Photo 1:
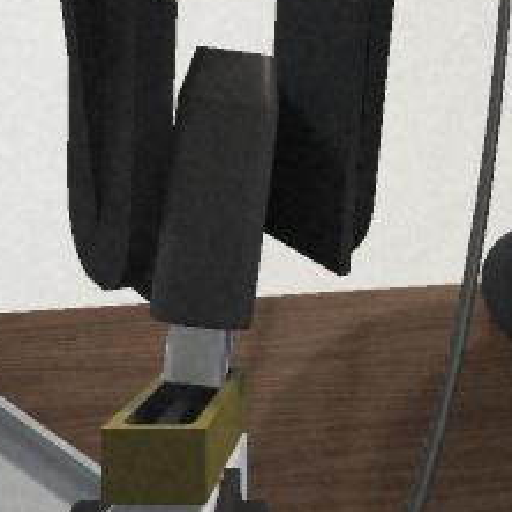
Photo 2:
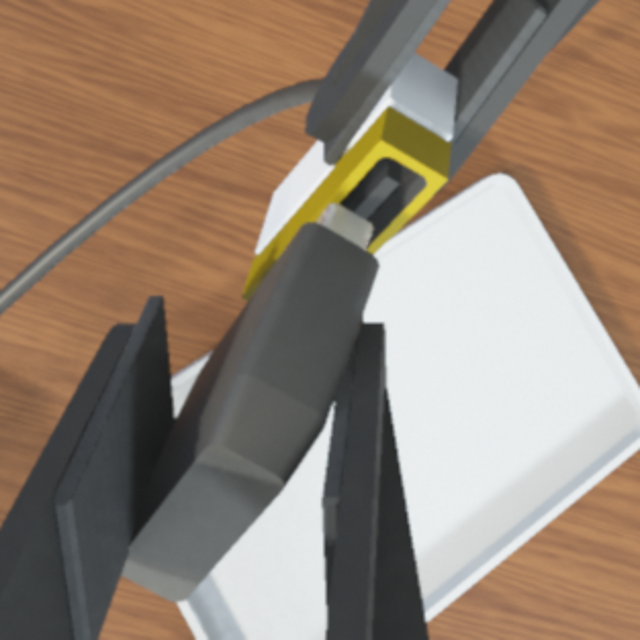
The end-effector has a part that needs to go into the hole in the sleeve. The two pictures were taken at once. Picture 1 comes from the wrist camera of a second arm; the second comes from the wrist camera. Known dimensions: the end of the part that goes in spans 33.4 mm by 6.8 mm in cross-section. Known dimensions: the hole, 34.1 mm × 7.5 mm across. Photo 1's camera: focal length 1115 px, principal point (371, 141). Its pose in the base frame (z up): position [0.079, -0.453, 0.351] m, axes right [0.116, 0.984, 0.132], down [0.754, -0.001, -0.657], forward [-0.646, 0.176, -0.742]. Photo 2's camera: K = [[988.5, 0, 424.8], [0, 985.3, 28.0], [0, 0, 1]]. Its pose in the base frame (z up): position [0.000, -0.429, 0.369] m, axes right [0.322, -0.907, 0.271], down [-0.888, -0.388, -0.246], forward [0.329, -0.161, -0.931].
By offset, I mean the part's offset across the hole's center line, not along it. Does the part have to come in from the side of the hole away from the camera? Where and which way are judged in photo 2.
Yes
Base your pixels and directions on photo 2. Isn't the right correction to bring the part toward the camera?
Yes
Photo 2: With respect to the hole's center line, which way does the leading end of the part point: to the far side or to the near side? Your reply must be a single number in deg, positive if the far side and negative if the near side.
1
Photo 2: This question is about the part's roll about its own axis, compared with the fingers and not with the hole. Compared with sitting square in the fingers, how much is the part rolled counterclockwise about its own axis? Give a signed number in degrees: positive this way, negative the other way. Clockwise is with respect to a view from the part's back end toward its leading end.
-30
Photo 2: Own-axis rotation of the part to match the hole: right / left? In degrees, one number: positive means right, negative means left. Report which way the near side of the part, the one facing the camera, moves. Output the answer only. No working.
5
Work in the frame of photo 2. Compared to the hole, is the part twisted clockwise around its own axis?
no
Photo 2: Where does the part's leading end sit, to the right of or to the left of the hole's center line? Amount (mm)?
left, 4 mm
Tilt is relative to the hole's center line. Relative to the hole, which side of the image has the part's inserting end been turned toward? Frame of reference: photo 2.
Right
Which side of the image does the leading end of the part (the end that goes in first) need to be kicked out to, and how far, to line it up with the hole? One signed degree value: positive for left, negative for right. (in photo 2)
7°
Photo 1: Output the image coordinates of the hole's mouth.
(184, 392)
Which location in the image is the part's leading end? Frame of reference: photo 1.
(201, 363)
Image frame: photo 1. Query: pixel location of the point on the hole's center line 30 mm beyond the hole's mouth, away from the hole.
(186, 133)
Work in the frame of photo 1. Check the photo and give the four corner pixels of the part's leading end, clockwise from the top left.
(184, 342), (233, 347), (223, 389), (160, 382)
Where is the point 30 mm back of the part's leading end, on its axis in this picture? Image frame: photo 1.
(232, 122)
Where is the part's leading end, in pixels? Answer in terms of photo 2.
(300, 285)
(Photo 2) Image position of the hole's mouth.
(338, 242)
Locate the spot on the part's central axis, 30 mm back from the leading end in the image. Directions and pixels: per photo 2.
(219, 471)
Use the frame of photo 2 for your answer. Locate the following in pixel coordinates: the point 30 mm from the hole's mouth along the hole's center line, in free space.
(295, 434)
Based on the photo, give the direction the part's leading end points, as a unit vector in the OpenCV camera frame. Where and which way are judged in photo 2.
[0.20, -0.48, 0.85]
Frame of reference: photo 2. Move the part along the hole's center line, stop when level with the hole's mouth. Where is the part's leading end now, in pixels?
(302, 274)
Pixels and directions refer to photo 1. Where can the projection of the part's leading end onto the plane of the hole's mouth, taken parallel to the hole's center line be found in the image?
(201, 379)
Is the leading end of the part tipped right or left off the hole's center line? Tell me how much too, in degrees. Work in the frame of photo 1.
left, 7°
